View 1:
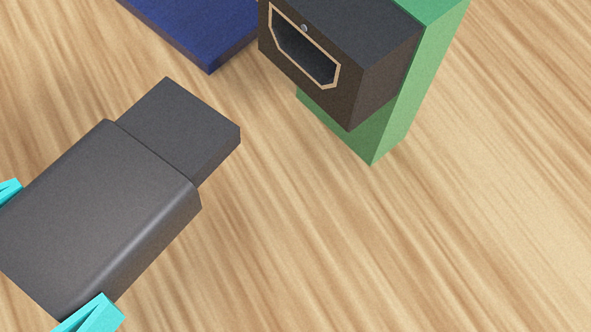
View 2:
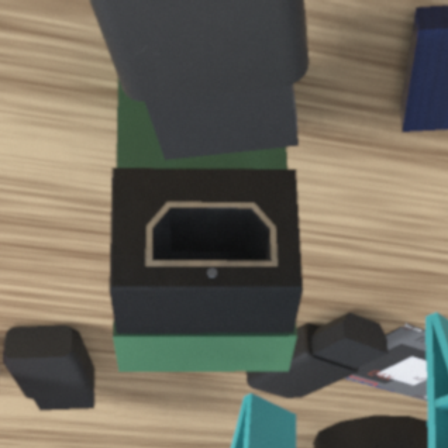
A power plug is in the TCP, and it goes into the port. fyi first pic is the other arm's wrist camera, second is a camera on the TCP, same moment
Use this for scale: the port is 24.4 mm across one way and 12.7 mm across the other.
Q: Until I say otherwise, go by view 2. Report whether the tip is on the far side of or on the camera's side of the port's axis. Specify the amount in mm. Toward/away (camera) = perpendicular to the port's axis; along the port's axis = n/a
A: Far side, 4 mm

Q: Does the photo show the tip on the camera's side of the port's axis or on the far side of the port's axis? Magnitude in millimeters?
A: Far side, 4 mm

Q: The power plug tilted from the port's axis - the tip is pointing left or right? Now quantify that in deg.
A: Right, 10.6 deg

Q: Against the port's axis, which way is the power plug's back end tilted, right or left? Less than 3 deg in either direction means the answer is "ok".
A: Left

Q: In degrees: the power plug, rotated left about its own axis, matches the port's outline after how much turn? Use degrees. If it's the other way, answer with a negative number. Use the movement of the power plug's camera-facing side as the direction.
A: 0.0
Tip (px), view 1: (204, 114)
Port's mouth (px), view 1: (301, 51)
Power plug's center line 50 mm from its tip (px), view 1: (49, 265)
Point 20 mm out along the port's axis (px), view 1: (243, 91)
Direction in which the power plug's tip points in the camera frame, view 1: [0.60, -0.69, 0.40]
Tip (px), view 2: (230, 125)
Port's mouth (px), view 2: (211, 233)
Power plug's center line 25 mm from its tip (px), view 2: (207, 23)
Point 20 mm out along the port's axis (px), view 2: (213, 176)
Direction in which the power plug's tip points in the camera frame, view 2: [0.13, 0.34, 0.93]
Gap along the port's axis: 30 mm
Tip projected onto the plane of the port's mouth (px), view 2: (224, 218)
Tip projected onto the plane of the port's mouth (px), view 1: (293, 53)

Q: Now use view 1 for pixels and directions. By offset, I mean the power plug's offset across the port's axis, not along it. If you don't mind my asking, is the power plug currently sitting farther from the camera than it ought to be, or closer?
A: farther
